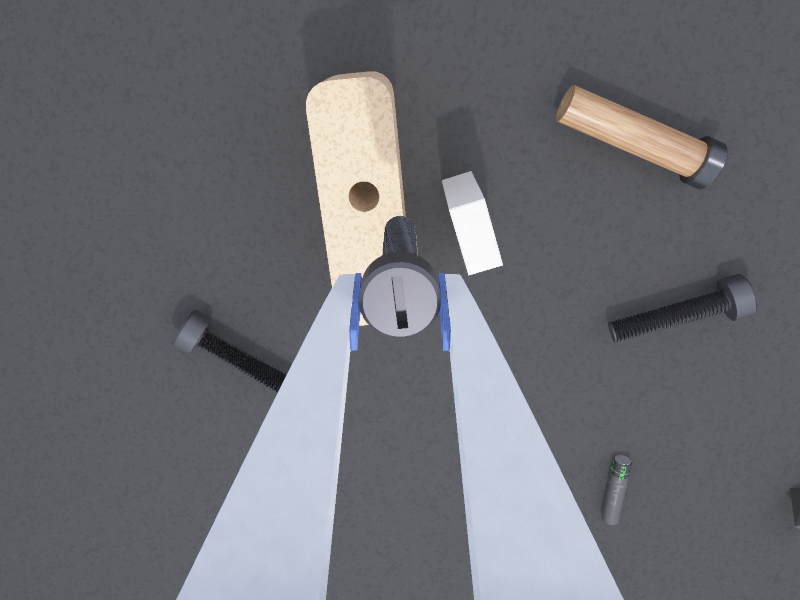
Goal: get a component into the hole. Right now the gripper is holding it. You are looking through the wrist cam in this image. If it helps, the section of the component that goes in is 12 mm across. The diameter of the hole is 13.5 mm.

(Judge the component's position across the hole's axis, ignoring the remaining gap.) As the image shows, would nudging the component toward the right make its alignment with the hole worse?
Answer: Yes

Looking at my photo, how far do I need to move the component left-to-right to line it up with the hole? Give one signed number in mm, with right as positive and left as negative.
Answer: -16.0 mm

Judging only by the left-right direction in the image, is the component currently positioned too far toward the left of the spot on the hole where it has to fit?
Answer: No

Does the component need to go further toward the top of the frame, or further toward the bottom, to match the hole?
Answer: Further toward the top

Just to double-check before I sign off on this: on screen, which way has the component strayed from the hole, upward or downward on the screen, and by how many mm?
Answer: Downward, 3.0 mm
